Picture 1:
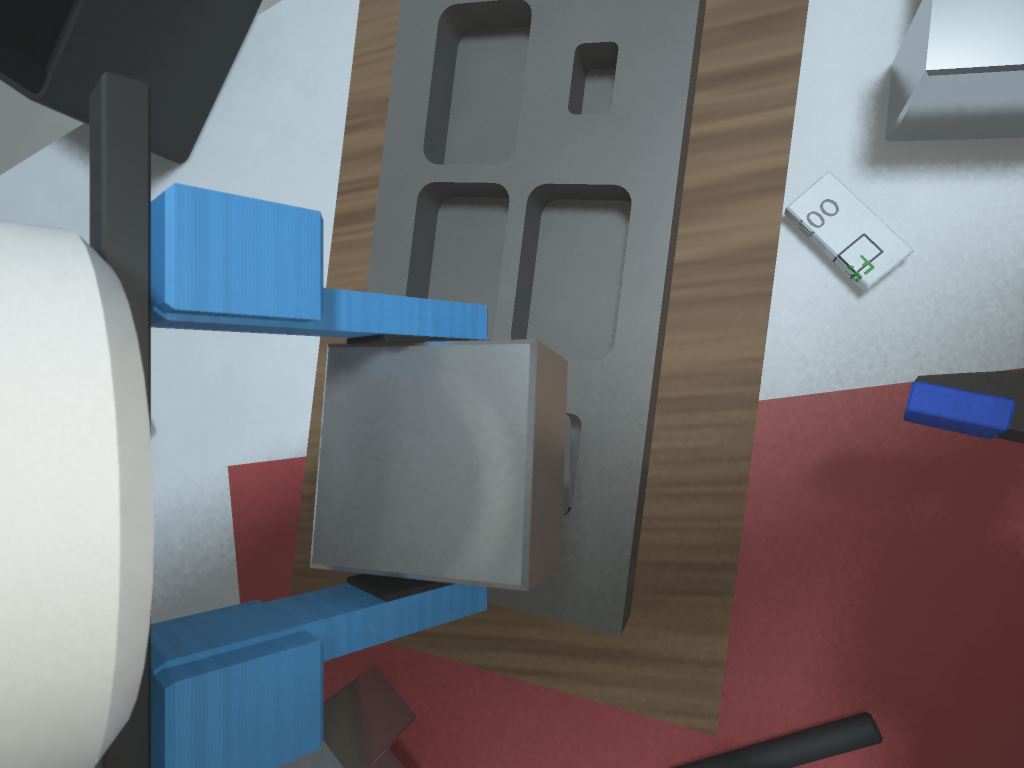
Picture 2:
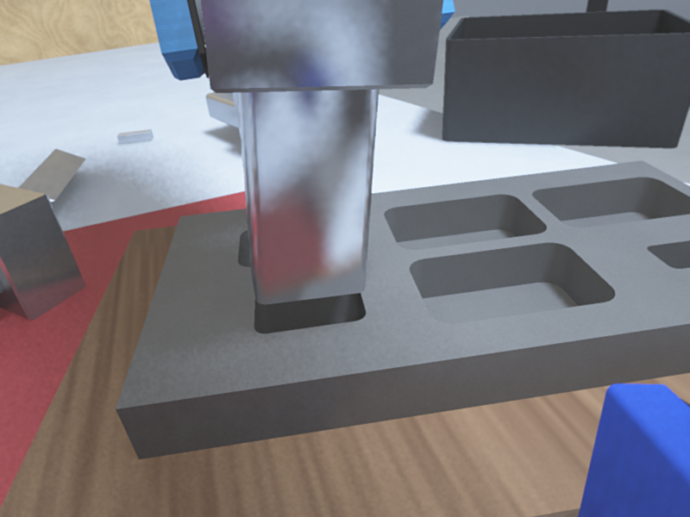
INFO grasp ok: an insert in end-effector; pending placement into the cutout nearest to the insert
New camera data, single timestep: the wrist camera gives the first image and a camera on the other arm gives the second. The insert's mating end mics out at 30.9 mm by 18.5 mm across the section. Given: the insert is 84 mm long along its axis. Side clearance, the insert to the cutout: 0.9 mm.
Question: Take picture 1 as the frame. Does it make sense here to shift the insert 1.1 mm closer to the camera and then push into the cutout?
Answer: No. That move goes the wrong way. Swing the insert's tail end 5 deg down in the image and 3 deg farther from the camera, pivoting on its leading end. Roll it 7 deg clockwise, as seen from its tail end. Move the insert 1.1 mm farther from the camera. Then push it straight in.
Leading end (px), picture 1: [540, 463]
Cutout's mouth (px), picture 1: [546, 461]
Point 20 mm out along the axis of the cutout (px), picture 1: [527, 467]
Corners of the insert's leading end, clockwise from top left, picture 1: [513, 412], [571, 413], [568, 516], [509, 512]
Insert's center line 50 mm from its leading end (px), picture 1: [482, 460]
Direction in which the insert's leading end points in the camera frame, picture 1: [0.31, 0.13, 0.94]
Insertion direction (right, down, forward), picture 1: [0.33, 0.03, 0.94]
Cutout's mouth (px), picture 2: [308, 305]
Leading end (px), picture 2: [307, 280]
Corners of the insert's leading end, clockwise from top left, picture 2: [250, 268], [350, 258], [367, 291], [256, 305]
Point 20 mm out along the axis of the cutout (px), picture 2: [301, 249]
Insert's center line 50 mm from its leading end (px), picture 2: [306, 104]
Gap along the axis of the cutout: 10.1 mm
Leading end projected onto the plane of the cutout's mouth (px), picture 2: [310, 307]
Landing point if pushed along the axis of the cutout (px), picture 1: [549, 460]

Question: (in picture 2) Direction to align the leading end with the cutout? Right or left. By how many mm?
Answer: Left, 0.5 mm

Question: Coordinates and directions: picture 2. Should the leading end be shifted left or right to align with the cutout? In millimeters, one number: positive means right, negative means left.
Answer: -0.5
